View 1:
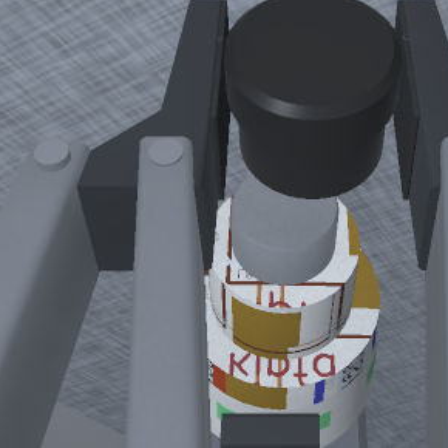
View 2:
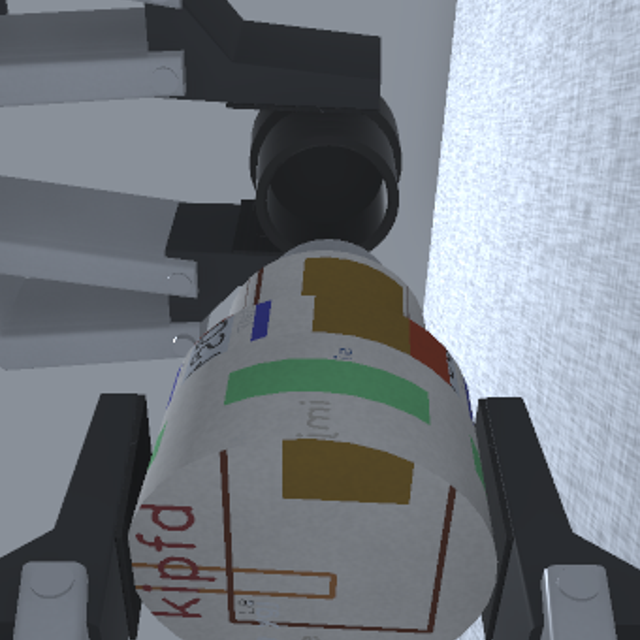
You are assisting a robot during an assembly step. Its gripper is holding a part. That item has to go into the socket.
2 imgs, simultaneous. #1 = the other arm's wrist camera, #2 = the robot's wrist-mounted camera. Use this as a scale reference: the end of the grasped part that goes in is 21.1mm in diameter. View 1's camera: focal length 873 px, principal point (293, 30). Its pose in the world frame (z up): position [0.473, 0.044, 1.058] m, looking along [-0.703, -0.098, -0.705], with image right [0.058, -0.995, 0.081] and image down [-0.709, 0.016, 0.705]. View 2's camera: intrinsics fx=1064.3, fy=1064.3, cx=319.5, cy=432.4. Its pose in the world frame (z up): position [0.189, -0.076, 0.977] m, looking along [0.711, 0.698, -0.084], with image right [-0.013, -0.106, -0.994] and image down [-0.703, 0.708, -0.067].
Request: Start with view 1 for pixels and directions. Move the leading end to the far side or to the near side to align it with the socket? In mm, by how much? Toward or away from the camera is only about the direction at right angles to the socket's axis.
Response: 0.0 mm
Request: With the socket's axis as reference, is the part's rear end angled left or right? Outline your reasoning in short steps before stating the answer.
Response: Leading end at (285, 204)
50 mm back along its center line: (279, 338)
If it were straight, that would be at (286, 326)
The difference has a component of 7.0 px left
At about 4.29 px/mm, that's 7.0 / 4.29 = 1.6 mm
Its rear end leans asin(1.6 / 50) = 2° that way, so its leading end points right
Final answer: left
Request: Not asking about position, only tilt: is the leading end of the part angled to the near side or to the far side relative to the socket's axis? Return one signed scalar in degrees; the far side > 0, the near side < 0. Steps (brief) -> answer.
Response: Leading end at (285, 204)
50 mm back along its center line: (279, 338)
If it were straight, that would be at (286, 326)
The difference has a component of 12.1 px to the near side
At about 4.08 px/mm, that's 12.1 / 4.08 = 3.0 mm
Its rear end leans asin(3.0 / 50) = 3° that way, so its leading end points to the far side
Final answer: 3
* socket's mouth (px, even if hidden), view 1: (311, 139)
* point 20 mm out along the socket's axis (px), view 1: (309, 203)
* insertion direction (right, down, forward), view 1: [0.00, -0.71, -0.70]
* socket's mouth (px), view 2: (327, 203)
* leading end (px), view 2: (329, 291)
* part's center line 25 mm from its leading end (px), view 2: (322, 390)
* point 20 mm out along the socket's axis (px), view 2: (329, 264)
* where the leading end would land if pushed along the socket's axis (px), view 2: (326, 227)
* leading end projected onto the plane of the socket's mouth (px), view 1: (284, 138)
